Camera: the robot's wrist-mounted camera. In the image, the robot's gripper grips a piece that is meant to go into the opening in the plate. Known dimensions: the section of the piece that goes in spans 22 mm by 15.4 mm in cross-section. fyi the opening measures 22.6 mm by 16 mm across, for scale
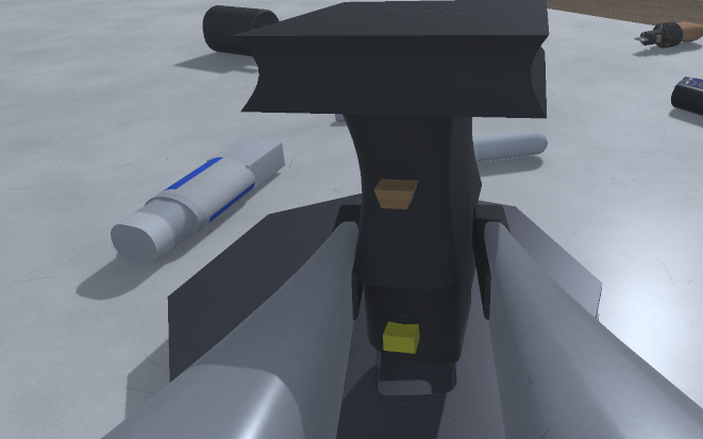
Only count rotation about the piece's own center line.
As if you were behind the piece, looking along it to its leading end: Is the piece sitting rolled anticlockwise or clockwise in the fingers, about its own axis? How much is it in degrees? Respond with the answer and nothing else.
11° clockwise
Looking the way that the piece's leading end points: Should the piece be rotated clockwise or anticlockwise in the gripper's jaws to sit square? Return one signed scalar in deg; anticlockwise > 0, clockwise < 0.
11
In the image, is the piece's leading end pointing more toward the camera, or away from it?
away
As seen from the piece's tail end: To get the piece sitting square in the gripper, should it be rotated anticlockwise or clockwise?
anticlockwise
